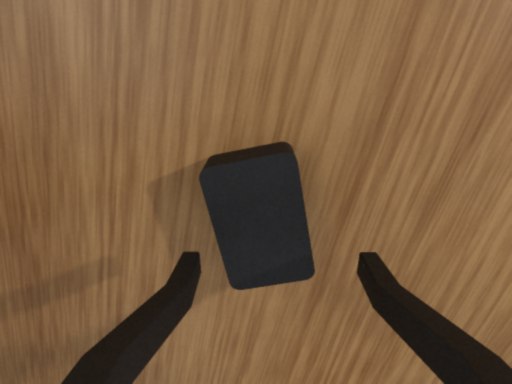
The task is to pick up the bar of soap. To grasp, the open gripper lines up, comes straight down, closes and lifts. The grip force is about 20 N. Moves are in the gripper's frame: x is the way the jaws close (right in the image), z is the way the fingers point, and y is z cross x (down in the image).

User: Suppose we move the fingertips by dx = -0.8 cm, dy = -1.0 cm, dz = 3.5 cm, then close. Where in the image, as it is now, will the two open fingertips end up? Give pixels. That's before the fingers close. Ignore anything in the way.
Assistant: (196, 216) and (330, 216)

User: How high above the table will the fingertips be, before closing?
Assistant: 0.6 cm

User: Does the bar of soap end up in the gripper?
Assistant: Yes
